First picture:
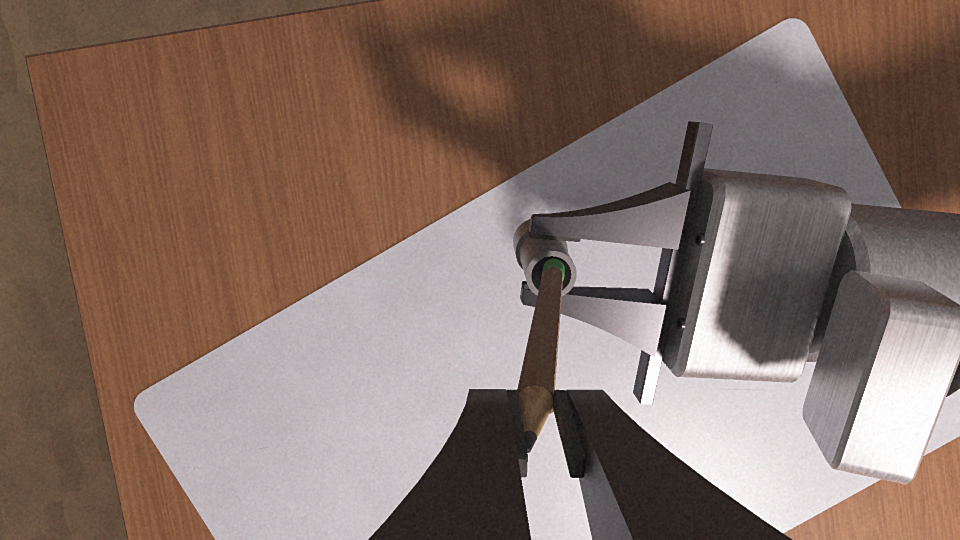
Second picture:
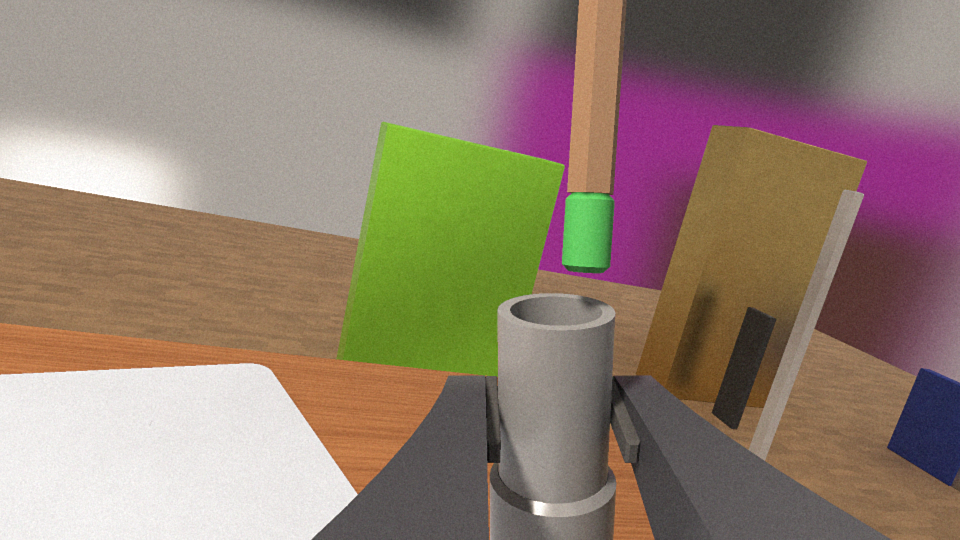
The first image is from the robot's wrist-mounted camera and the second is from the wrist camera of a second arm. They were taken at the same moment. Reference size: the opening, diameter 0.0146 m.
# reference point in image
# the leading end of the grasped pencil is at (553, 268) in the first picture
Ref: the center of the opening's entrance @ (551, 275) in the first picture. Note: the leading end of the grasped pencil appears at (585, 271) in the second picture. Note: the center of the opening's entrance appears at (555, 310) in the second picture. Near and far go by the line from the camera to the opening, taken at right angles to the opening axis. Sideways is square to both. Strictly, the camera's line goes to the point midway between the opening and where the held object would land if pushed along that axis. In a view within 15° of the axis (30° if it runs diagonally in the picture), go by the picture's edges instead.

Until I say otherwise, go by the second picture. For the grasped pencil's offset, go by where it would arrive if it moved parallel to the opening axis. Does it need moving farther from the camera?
No.

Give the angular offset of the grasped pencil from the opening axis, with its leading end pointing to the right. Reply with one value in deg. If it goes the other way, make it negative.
-2

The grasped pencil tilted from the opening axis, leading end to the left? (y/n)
yes

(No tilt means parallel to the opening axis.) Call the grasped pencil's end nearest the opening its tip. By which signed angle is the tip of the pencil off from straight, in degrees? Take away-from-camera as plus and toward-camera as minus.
-11°
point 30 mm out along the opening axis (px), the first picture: (563, 305)
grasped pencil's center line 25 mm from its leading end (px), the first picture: (551, 286)
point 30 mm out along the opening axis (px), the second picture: (560, 114)
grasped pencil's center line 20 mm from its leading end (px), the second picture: (593, 142)
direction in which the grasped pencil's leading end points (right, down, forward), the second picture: [-0.05, 1.00, 0.08]
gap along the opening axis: 6.1 mm
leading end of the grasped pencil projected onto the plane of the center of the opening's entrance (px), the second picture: (584, 308)
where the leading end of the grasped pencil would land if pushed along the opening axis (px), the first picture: (551, 263)

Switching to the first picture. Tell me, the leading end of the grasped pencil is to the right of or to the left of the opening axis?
right

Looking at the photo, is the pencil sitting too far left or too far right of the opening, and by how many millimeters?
Too far right, 1.8 mm

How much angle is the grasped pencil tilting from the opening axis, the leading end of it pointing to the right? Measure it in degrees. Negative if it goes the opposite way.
7

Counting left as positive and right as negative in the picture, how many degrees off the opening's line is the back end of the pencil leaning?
7°
